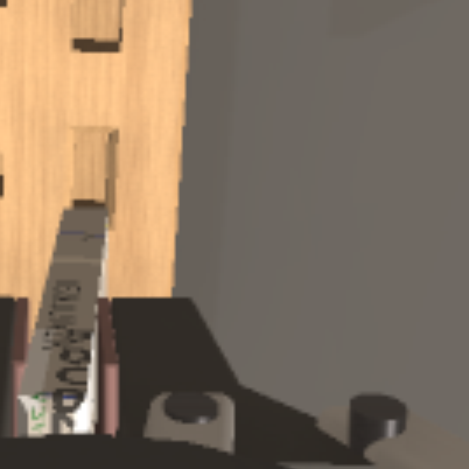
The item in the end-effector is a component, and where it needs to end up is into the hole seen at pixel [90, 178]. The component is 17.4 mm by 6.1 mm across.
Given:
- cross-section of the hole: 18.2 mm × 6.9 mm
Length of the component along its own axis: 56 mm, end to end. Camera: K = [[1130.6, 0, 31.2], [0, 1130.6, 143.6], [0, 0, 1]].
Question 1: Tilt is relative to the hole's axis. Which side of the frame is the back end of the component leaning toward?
Left
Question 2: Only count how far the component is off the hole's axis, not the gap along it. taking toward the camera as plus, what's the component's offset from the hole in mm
+7.8 mm
